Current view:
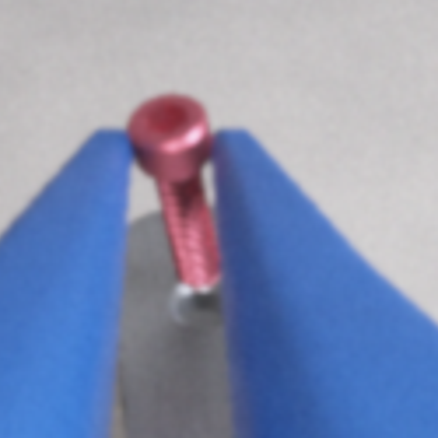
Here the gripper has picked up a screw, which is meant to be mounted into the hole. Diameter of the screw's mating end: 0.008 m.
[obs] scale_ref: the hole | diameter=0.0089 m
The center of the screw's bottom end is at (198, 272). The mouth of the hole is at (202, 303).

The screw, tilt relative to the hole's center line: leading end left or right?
Right
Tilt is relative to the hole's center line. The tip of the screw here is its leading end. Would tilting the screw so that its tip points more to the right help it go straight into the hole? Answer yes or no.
no
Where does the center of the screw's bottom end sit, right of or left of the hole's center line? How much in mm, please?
0.8 mm left
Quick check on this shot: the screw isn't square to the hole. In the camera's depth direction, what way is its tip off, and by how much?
Away from the camera, 7°
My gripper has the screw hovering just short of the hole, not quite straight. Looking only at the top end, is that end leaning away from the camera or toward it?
Toward the camera.
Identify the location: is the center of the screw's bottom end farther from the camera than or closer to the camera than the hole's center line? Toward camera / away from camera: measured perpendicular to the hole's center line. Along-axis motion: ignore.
Farther
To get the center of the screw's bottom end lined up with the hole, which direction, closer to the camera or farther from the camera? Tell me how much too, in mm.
3.5 mm closer
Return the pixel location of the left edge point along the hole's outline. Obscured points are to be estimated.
(176, 302)
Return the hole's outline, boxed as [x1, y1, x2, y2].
[176, 284, 227, 322]
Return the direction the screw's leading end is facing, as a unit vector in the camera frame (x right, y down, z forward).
[0.15, 0.69, 0.71]
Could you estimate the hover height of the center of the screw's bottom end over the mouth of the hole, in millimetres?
4.1
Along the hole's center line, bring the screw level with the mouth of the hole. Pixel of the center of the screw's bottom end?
(198, 288)
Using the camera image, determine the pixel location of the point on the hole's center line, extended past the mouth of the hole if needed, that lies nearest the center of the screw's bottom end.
(202, 286)
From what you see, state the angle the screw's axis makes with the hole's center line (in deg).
11
